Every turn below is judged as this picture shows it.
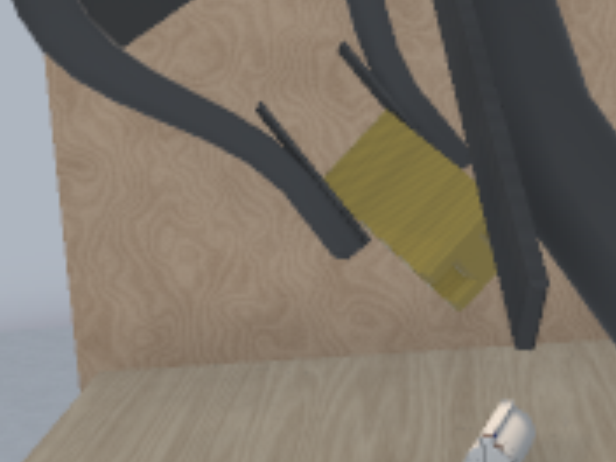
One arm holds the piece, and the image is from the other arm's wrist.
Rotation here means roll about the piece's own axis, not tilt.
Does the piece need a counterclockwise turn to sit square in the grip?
no
